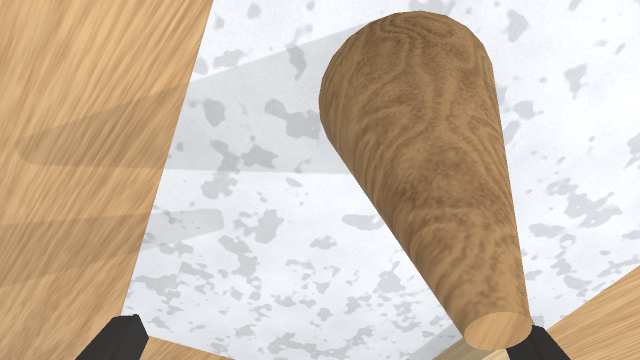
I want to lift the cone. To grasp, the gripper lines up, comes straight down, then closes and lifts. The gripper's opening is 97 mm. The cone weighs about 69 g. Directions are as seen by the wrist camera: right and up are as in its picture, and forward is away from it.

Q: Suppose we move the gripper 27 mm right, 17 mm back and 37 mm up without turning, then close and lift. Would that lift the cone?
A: Yes.
